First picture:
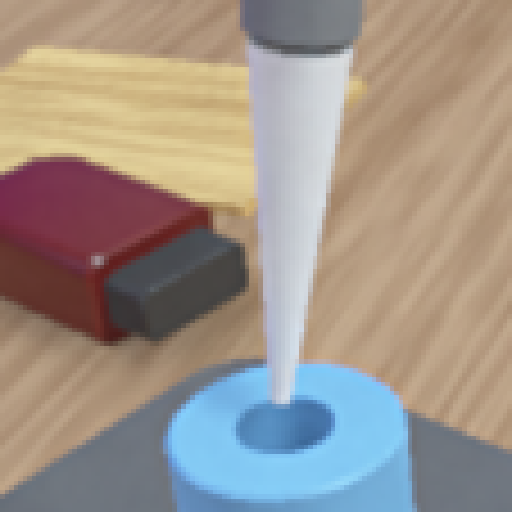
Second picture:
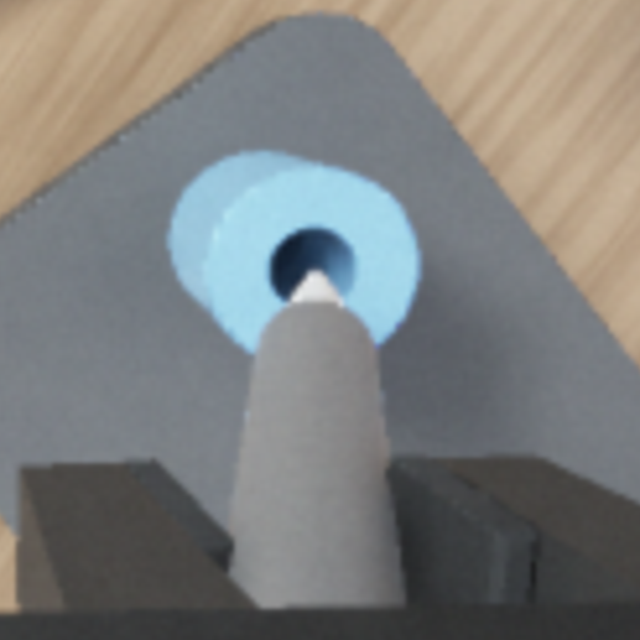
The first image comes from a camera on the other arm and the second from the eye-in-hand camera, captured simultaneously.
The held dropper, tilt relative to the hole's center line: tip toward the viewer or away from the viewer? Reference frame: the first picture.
toward
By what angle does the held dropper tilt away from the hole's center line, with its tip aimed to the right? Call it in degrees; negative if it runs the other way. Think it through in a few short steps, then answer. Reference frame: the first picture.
Tip at (280, 399)
20 mm back along its center line: (293, 161)
If it were straight, that would be at (248, 173)
The difference has a component of 46.2 px to the right
At about 13.67 px/mm, that's 46.2 / 13.67 = 3.4 mm
Its back end leans asin(3.4 / 20) = 10° that way, so its tip points to the left
So: -10
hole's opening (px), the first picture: (285, 424)
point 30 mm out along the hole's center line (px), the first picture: (236, 75)
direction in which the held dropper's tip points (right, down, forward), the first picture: [-0.10, 0.87, 0.48]
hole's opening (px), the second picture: (312, 269)
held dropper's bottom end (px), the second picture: (316, 279)
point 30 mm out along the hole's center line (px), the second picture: (384, 312)
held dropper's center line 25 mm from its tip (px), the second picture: (315, 339)
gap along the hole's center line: 1.9 mm
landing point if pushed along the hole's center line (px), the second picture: (312, 277)
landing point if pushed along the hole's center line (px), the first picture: (282, 419)
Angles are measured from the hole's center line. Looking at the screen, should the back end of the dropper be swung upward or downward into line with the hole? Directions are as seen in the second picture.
upward
